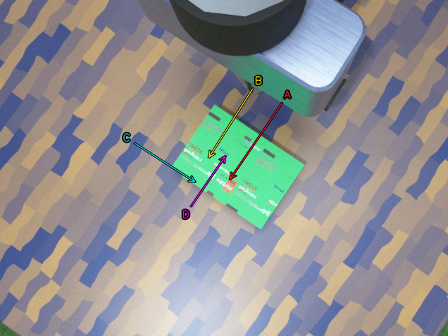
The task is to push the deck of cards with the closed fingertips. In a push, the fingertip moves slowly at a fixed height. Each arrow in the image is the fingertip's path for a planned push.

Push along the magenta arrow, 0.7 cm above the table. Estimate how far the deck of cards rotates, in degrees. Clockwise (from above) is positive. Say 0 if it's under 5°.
17
